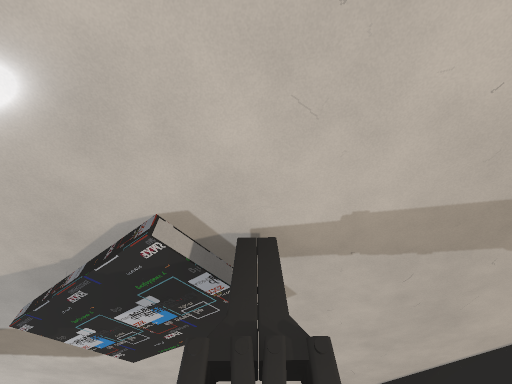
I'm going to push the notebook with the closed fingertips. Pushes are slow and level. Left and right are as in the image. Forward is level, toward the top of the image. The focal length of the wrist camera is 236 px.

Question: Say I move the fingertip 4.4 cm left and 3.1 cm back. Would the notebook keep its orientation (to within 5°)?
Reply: Yes.

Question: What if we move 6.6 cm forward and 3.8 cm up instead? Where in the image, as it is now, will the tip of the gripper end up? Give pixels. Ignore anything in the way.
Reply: (259, 210)

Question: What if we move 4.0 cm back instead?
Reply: (256, 292)

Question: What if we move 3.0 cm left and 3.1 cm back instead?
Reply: (206, 285)

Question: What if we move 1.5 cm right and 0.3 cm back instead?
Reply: (286, 256)

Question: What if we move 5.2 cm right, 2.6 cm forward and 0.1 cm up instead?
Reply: (375, 217)
